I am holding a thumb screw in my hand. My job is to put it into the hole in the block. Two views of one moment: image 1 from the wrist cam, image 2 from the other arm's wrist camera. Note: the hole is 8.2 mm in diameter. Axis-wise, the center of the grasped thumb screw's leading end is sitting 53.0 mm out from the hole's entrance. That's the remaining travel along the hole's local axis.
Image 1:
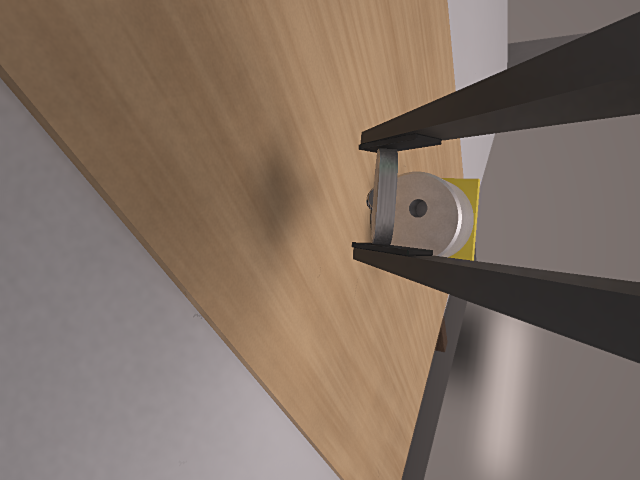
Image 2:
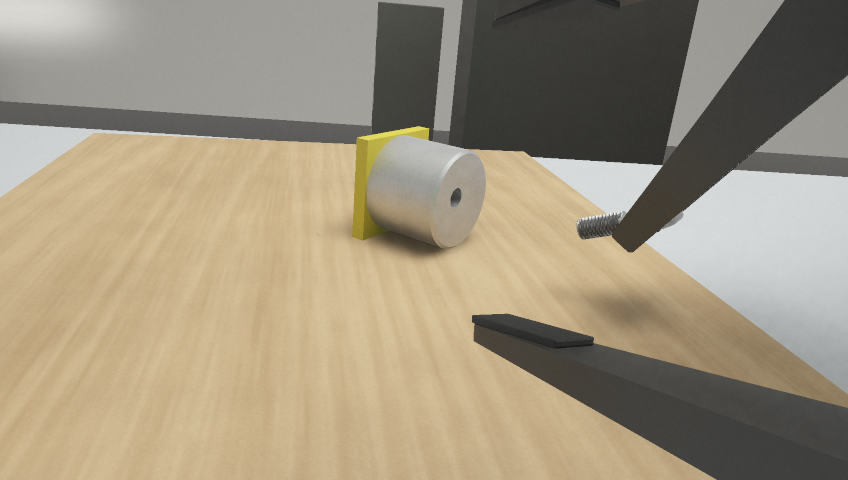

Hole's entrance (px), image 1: (418, 208)
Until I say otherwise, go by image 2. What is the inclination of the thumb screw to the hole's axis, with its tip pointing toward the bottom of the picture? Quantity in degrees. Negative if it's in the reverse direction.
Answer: 23
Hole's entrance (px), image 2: (456, 198)
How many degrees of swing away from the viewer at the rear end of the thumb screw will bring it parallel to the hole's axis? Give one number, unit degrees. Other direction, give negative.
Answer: 8
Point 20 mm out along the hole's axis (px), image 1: (404, 205)
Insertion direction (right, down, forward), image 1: [0.49, -0.02, 0.87]
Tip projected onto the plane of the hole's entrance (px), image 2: (456, 194)
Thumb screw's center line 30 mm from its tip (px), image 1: (385, 196)
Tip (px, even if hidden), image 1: (378, 200)
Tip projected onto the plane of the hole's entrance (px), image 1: (421, 208)
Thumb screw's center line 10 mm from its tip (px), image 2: (607, 224)
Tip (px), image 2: (580, 229)
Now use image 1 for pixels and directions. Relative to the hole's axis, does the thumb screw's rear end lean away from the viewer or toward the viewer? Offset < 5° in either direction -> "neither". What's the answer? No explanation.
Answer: Toward
